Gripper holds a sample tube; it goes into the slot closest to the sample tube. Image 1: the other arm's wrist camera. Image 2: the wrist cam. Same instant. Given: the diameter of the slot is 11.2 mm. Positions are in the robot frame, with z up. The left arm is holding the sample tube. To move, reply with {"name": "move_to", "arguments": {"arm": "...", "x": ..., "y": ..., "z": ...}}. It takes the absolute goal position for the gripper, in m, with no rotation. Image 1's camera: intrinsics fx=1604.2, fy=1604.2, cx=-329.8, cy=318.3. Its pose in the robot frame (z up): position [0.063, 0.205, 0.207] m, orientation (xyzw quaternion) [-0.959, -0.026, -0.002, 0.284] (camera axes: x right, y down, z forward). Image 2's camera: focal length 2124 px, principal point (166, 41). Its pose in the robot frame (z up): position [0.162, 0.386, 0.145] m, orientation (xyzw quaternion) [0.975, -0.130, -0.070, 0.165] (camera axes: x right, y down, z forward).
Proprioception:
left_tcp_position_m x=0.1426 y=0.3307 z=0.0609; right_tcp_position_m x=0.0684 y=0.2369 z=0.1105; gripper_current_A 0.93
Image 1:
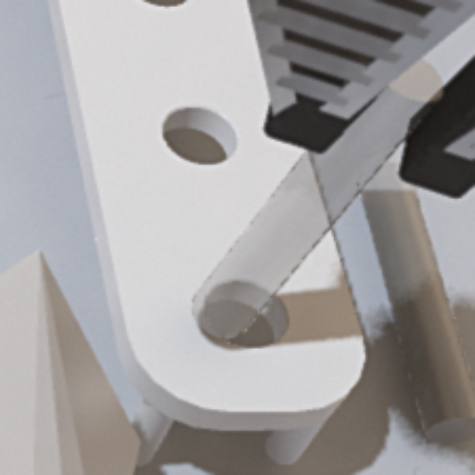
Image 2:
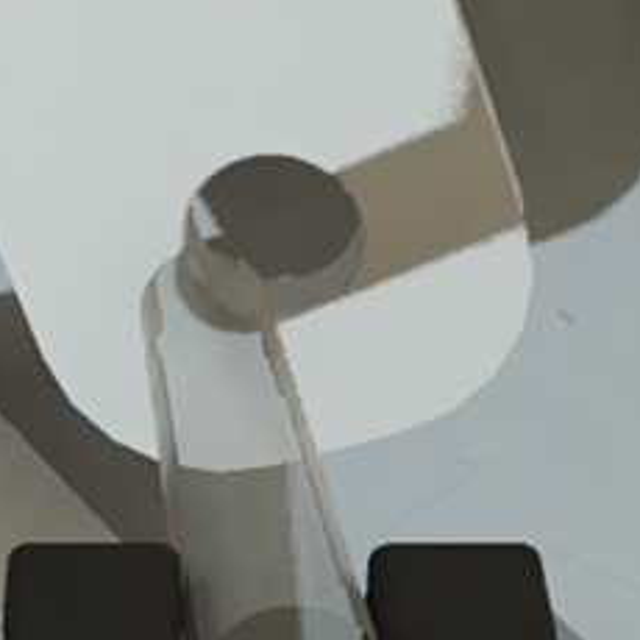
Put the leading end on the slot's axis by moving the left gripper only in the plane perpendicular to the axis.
{"name": "move_to", "arguments": {"arm": "left", "x": 0.1477, "y": 0.3332, "z": 0.0609}}
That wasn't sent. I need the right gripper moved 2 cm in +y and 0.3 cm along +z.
{"name": "move_to", "arguments": {"arm": "right", "x": 0.0684, "y": 0.2569, "z": 0.1135}}
